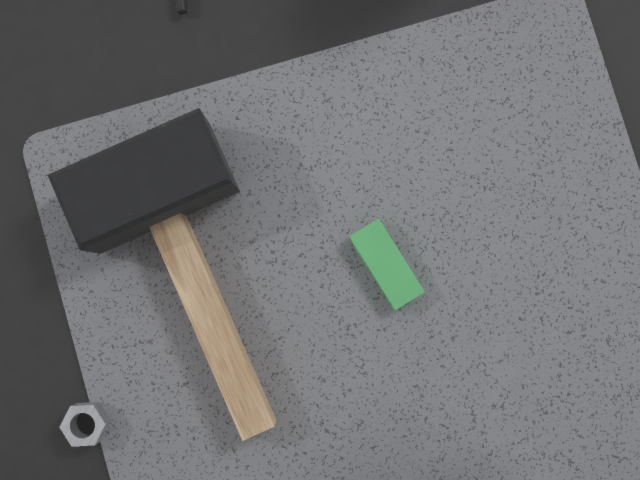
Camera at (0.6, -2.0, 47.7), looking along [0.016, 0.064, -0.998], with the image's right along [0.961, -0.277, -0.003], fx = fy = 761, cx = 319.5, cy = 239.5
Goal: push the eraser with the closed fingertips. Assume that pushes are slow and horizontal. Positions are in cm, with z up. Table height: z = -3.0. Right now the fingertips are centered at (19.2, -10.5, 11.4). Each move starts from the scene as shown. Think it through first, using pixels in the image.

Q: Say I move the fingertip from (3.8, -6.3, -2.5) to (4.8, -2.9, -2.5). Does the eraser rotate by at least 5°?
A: Center of mass: (386, 264)
Path: (386, 339) to (386, 285)
The line of the push goes through the center of mass.
The fingertip meets that side 58° from head-on, so it slides along it, and the force ends up right of the center of mass.
That turns it counterclockwise.
Answer: Yes.

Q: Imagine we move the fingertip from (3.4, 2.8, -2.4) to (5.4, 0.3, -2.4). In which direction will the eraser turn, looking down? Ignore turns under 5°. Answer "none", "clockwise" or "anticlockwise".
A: Center of mass: (386, 264)
Path: (342, 208) to (382, 236)
Looking along the push, its line passes 1.4 cm left of the center of mass.
Pushing on the left turns it clockwise.
Answer: clockwise

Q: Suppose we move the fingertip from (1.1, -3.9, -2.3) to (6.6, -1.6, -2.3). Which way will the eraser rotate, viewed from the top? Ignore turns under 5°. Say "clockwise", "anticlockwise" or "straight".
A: Center of mass: (386, 264)
Path: (338, 316) to (408, 258)
Looking along the push, its line passes 0.6 cm right of the center of mass.
Pushing on the right turns it counterclockwise.
Answer: anticlockwise

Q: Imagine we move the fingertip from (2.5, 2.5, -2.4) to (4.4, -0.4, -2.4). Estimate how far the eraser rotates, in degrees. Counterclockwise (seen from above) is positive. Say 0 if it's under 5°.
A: Center of mass: (386, 264)
Path: (331, 217) to (370, 250)
The line of the push goes through the center of mass.
That leaves almost no lever to turn it.
Answer: 0
